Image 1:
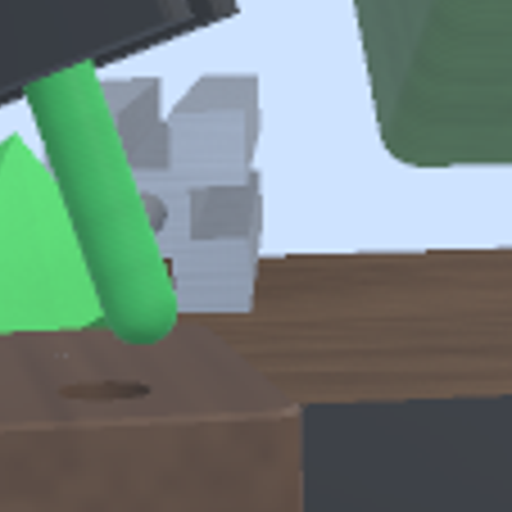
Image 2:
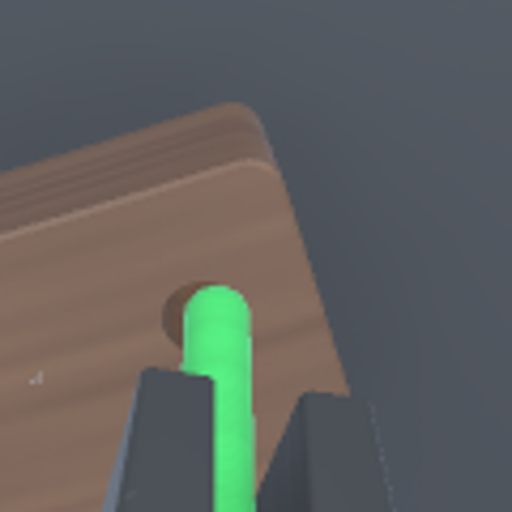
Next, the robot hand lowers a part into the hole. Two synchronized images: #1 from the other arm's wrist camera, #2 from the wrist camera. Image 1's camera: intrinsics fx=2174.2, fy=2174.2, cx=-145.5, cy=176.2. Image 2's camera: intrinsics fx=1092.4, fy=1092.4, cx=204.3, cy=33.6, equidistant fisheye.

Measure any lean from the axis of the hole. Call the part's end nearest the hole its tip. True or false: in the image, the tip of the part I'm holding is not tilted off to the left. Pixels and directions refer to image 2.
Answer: True

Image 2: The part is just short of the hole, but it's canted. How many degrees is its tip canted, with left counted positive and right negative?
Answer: -6°

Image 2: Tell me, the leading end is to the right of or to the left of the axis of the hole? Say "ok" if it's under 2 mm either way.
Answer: ok

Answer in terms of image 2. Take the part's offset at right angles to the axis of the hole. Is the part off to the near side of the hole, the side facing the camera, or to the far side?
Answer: near

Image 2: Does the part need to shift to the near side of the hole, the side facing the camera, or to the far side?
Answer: far

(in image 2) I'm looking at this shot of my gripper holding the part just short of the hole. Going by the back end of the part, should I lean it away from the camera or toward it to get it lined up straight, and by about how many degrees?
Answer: Toward the camera, 18°
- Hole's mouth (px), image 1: (104, 390)
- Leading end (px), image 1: (152, 342)
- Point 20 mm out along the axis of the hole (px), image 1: (94, 106)
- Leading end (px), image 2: (217, 296)
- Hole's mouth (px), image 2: (201, 318)
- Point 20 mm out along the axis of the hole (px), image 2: (218, 447)
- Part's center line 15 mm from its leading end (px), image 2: (216, 442)
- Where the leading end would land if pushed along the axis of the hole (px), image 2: (214, 278)
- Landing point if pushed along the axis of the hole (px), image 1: (154, 394)
